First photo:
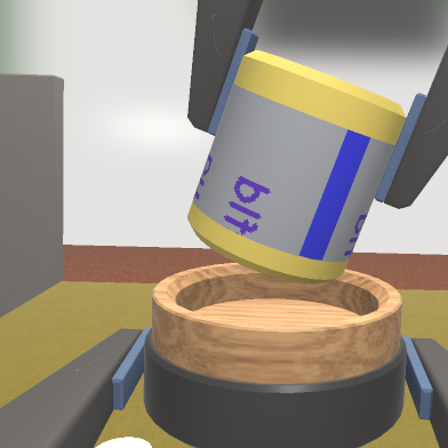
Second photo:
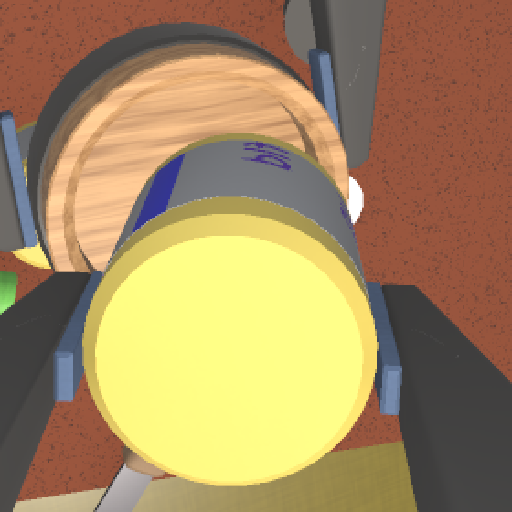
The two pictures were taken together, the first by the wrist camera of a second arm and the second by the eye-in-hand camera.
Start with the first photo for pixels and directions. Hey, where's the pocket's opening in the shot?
[278, 288]
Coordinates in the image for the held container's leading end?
[263, 249]
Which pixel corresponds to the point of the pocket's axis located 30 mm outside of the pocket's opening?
[282, 153]
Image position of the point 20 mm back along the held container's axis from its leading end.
[294, 167]
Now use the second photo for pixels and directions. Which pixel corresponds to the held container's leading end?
[241, 236]
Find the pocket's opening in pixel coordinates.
[206, 207]
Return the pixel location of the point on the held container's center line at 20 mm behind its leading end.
[236, 289]
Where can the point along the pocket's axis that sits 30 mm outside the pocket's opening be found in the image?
[259, 283]
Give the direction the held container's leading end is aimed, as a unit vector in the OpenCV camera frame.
[0.01, -0.18, 0.98]
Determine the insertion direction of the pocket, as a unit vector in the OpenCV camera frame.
[-0.32, -0.20, 0.93]
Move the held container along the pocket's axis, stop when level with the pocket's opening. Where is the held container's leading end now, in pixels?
[228, 218]
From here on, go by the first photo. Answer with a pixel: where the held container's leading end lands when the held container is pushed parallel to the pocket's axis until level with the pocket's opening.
[262, 284]
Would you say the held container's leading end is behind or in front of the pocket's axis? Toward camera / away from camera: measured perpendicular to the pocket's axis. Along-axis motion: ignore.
behind
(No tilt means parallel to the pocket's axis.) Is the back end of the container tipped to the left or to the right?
right
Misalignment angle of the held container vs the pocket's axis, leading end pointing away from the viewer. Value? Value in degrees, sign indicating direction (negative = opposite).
+5
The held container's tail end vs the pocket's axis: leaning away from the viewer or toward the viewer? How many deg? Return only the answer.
toward, 5°
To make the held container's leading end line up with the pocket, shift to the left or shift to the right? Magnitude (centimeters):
right, 0.35 cm
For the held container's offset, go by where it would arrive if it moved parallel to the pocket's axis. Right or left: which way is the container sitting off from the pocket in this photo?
left
